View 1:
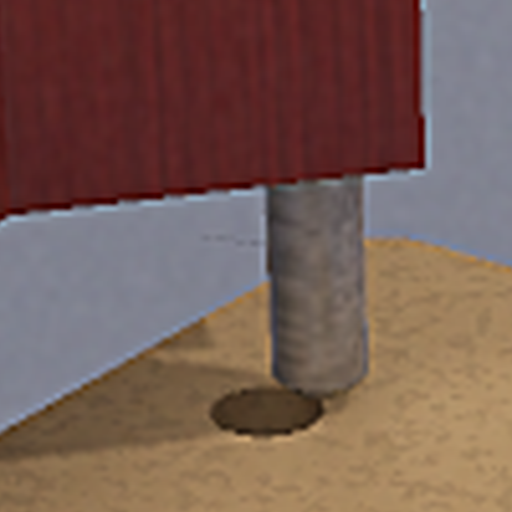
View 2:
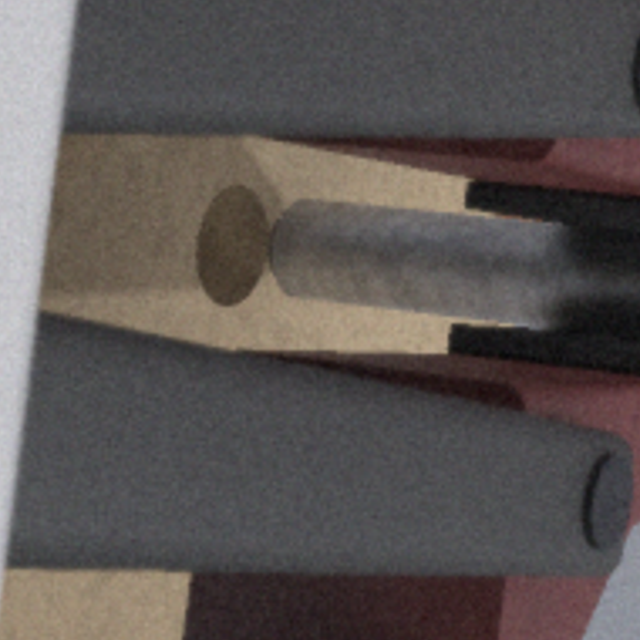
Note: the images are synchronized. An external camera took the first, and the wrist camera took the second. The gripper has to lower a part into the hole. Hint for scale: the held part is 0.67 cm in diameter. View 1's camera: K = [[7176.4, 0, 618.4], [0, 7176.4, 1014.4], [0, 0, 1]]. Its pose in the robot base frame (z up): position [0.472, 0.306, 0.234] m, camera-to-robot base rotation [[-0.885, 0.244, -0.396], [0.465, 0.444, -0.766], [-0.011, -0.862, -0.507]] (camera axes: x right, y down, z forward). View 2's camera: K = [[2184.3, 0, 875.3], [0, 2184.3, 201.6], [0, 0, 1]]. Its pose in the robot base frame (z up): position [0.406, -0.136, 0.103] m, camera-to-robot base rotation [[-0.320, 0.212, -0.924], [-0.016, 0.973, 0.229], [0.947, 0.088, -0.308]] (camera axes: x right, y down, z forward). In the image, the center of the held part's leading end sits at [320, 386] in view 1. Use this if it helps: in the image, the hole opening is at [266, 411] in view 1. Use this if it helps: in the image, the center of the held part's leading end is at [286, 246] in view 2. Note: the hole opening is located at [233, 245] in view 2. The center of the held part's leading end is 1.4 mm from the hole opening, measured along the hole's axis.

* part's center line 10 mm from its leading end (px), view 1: [315, 252]
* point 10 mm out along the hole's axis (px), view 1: [261, 278]
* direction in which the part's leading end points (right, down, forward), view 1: [0.01, 0.86, 0.51]
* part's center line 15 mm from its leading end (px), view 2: [487, 268]
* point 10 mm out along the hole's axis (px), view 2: [368, 260]
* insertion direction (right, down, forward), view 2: [-0.95, -0.09, 0.31]
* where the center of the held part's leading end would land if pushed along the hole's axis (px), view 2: [267, 244]
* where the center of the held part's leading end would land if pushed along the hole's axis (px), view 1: [321, 404]

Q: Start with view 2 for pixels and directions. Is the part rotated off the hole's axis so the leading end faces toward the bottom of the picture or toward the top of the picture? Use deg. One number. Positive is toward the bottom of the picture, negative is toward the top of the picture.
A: 0

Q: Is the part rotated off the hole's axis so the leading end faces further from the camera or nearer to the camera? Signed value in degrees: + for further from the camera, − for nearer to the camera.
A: 0

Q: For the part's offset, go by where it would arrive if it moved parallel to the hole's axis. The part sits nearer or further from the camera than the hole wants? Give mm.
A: Further, 3.9 mm.

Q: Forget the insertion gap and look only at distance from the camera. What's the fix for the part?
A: Move it toward the camera.
